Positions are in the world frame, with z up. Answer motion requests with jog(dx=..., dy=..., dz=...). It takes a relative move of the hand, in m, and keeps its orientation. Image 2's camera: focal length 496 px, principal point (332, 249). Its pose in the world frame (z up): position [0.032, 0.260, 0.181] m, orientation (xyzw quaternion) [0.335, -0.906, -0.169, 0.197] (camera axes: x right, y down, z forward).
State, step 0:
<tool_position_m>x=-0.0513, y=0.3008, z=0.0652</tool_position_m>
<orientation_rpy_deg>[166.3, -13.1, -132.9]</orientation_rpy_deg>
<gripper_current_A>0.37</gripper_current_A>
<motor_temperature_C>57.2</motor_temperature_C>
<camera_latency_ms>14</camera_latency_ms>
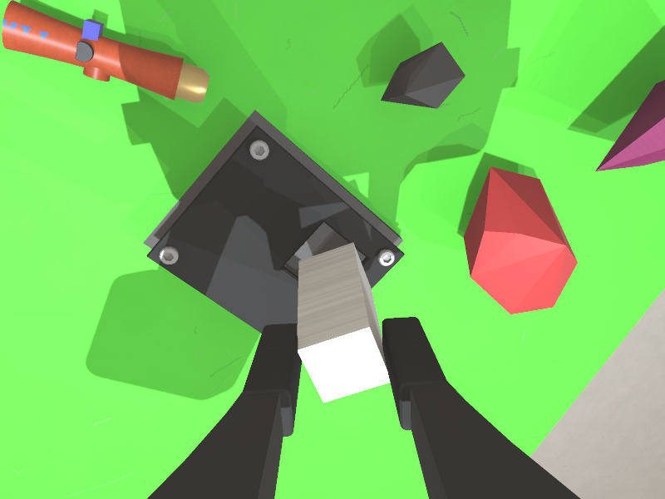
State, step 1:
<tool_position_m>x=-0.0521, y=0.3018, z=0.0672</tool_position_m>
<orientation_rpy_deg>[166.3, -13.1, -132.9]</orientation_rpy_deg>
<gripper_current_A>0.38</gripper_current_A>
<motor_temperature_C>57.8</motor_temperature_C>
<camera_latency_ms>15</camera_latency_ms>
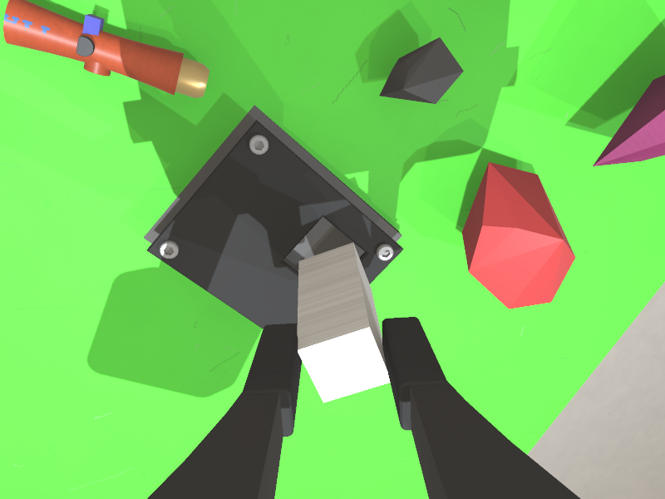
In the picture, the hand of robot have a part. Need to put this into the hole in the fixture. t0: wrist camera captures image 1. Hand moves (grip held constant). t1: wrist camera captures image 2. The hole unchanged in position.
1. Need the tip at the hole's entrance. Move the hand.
jog(dx=0.0014, dy=0.0001, dz=-0.0122)

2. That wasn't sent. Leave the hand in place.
jog(dx=0.0000, dy=0.0000, dz=0.0000)

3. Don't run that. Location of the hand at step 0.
x=-0.0513, y=0.3008, z=0.0652
